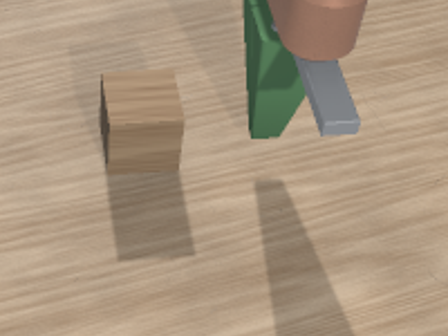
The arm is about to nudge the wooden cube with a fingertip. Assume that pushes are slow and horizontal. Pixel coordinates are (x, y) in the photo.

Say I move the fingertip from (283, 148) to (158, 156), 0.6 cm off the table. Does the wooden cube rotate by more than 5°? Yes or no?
Yes

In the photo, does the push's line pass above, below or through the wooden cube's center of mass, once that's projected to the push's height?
Below it

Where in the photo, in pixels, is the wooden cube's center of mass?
(140, 122)

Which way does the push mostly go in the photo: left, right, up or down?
left
